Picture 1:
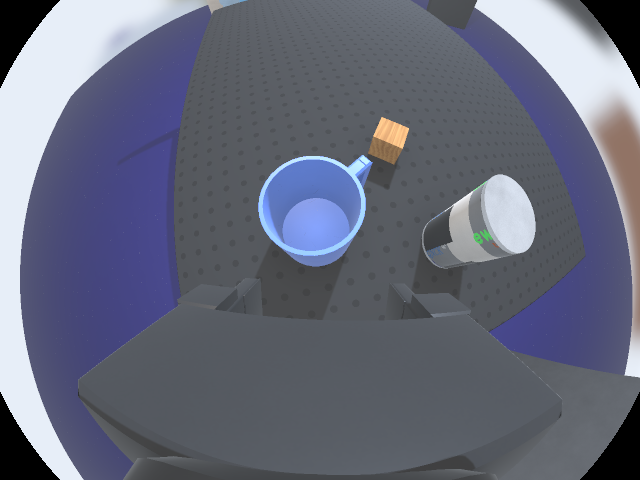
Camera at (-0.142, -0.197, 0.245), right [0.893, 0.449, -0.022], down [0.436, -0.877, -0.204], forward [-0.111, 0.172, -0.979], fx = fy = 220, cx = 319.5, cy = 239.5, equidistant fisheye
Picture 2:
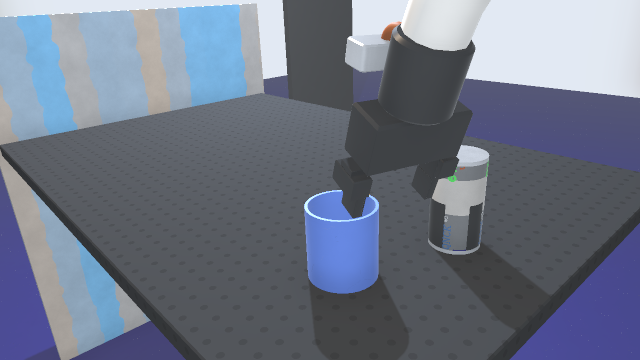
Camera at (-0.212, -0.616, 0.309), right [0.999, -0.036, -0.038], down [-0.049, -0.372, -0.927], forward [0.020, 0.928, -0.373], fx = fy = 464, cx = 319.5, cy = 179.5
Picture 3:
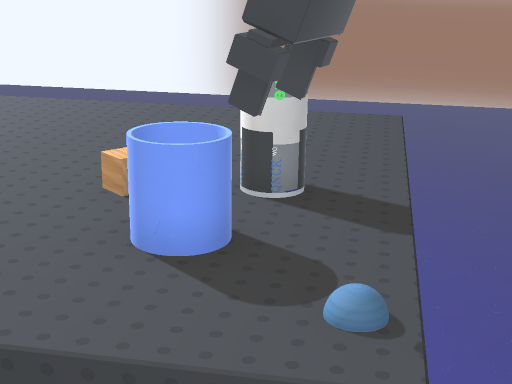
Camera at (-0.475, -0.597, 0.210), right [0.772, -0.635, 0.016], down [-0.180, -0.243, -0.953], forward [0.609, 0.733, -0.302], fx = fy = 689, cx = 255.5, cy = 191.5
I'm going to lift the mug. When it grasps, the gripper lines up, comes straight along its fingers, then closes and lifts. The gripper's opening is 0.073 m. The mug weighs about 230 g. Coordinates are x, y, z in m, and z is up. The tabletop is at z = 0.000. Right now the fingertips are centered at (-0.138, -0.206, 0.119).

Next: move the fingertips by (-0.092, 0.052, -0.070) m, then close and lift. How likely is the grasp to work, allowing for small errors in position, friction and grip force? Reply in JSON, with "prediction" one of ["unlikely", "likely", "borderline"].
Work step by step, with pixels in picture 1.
Open fingertips: (230, 202) and (301, 202)
Their height above the table: 0.049 m
Way in: clear.
The fingers overlap it by 0.047 m from their tips.
Width at the pads: 0.008 m
Once gripped, the pads press on it about 20° from head-on.
Weight: about 230 g
Center of mass: (318, 216)
The pads can hold that.
Answer: {"prediction": "likely"}
